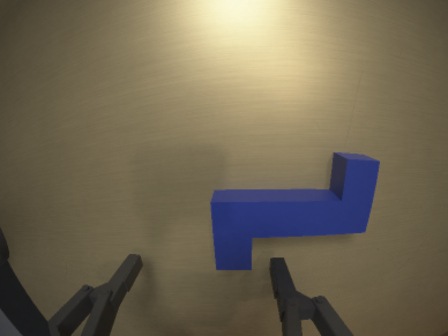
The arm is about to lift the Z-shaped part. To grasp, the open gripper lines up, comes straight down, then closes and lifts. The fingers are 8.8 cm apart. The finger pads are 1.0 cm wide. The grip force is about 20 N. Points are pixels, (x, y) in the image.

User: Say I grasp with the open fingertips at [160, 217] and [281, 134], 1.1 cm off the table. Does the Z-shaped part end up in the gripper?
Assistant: No
